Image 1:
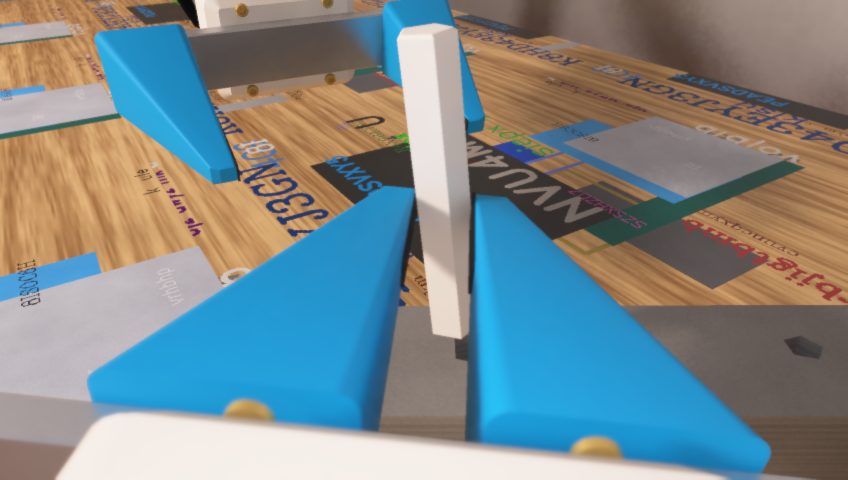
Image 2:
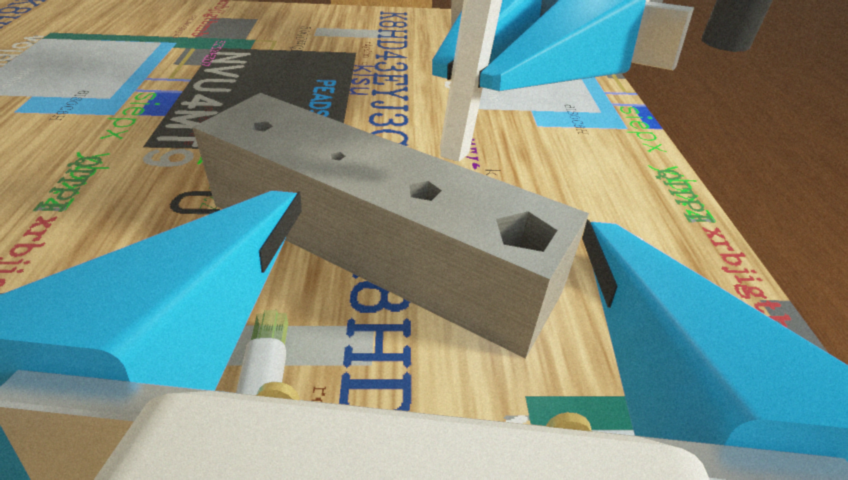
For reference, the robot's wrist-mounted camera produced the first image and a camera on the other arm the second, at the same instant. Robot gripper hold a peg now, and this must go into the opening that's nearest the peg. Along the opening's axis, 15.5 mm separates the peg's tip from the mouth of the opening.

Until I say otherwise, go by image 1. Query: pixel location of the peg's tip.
(454, 325)
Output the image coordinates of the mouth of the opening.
(476, 347)
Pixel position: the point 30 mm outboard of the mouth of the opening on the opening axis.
(480, 256)
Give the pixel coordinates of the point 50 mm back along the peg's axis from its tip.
(435, 137)
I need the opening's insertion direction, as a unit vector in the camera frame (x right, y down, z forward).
[0.01, 0.86, 0.51]
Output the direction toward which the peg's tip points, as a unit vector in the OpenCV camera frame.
[0.10, 0.86, 0.50]
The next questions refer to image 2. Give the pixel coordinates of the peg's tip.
(452, 153)
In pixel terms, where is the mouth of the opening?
(424, 190)
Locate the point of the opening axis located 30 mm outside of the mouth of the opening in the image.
(428, 125)
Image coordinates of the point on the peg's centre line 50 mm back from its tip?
(476, 28)
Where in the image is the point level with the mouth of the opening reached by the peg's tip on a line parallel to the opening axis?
(449, 185)
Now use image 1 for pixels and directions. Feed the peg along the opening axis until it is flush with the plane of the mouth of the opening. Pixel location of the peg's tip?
(453, 371)
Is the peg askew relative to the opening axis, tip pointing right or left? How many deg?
Right, 5.3°
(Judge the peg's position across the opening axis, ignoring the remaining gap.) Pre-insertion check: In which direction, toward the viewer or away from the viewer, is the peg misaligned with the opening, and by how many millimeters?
Toward the viewer, 9.9 mm
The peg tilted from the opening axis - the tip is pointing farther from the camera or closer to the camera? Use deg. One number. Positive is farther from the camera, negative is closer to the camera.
-0.5
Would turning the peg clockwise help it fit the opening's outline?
No.
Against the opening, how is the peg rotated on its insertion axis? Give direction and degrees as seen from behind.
Clockwise 3.7°
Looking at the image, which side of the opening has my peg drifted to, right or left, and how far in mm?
Left, 6.0 mm
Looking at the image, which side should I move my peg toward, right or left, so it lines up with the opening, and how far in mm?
Right, 6.0 mm
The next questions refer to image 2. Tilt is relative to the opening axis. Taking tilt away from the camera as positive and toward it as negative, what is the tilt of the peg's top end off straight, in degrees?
-3.2°
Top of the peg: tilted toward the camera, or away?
Toward
